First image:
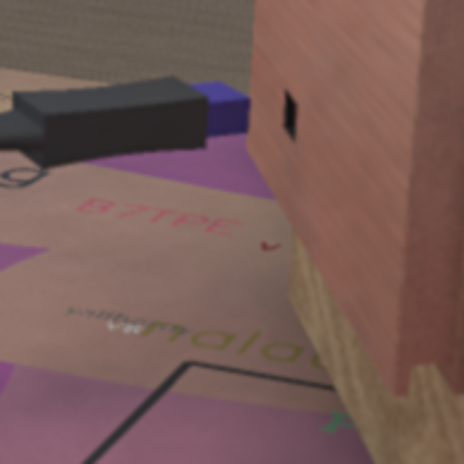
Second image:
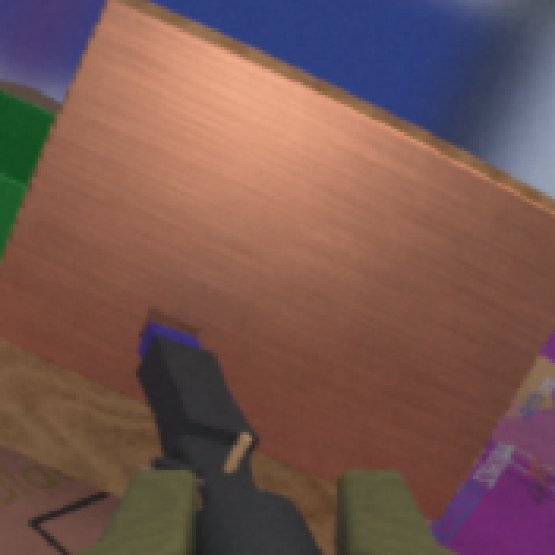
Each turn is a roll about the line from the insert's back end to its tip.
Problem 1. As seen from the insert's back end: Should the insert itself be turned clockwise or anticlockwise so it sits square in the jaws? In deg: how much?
anticlockwise, 29 degrees
